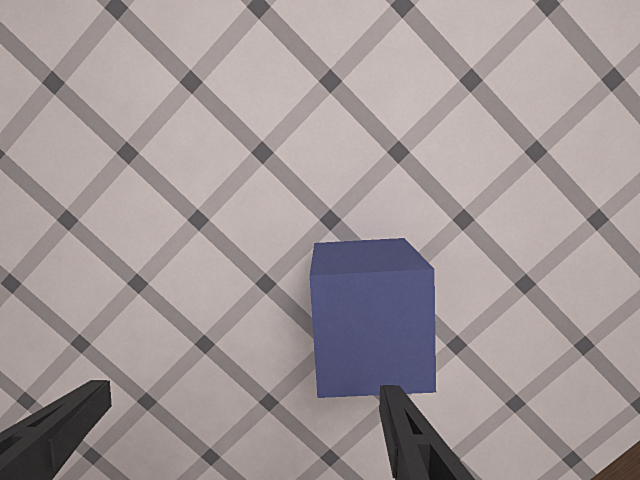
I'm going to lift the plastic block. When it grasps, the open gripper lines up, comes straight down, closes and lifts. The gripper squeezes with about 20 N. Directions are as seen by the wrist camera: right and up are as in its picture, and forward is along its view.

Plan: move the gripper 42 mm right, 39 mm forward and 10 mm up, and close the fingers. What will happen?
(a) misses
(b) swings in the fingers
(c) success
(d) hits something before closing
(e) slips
c

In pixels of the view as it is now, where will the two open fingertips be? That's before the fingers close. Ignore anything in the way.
[273, 330] and [479, 333]
